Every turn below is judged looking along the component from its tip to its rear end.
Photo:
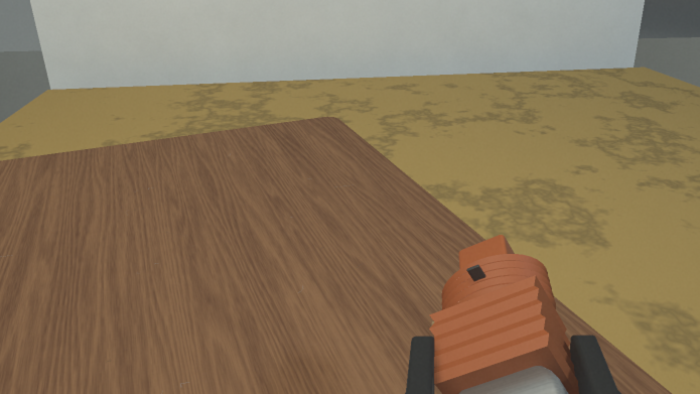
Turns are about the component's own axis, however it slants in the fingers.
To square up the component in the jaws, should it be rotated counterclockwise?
Yes

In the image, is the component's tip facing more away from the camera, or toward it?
Away

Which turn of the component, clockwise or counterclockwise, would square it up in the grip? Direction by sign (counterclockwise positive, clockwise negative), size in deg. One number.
+26
